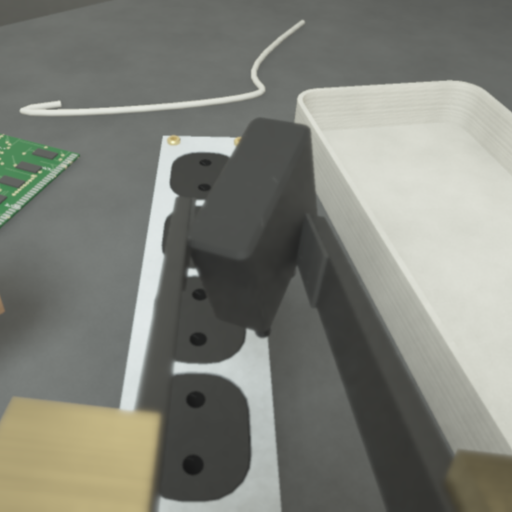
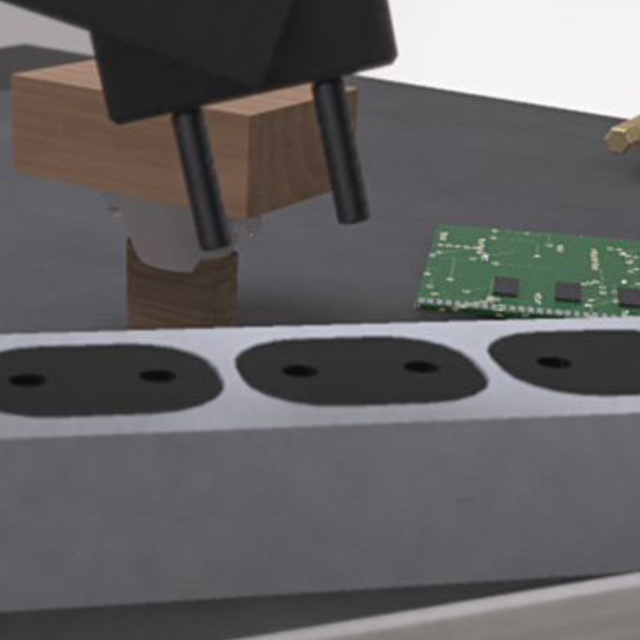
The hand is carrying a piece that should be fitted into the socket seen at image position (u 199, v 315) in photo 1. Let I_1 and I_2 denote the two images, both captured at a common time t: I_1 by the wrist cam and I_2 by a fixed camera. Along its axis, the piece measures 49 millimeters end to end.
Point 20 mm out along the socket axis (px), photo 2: [369, 240]
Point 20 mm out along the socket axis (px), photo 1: [199, 271]
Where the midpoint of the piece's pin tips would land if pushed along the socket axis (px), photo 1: [268, 362]
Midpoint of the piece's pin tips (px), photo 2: [284, 235]
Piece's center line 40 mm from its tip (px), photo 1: [256, 207]
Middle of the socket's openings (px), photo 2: [361, 369]

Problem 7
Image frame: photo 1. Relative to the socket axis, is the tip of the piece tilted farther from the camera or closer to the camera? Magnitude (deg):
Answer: Farther, 13°

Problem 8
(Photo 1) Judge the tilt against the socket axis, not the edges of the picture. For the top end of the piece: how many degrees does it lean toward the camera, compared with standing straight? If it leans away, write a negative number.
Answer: +13°

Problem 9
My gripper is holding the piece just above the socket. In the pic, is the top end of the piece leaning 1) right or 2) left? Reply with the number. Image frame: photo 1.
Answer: 2

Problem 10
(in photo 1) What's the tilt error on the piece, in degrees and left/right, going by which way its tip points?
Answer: 11° right

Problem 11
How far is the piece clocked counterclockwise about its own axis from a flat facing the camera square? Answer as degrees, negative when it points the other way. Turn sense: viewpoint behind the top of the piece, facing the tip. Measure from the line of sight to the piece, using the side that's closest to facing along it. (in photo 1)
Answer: -32

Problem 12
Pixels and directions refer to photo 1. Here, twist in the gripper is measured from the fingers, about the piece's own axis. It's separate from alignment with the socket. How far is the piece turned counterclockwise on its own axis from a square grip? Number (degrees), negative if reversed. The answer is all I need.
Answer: -21
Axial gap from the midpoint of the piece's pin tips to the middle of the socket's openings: 26.8 mm
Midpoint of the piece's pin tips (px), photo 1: [276, 301]
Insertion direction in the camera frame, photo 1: [-0.02, 0.76, 0.65]
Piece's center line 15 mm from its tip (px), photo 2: [260, 120]
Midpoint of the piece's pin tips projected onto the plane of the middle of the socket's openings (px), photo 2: [276, 426]
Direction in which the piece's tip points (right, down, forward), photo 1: [0.20, 0.60, 0.78]
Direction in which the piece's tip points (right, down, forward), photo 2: [0.21, 0.95, 0.23]

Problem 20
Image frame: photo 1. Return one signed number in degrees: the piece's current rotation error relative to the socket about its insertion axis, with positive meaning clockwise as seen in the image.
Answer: 26

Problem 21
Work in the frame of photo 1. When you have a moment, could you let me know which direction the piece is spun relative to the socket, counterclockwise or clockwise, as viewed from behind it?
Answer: Clockwise

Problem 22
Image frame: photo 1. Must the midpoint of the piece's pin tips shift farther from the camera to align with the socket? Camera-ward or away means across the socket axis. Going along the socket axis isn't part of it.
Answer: Yes
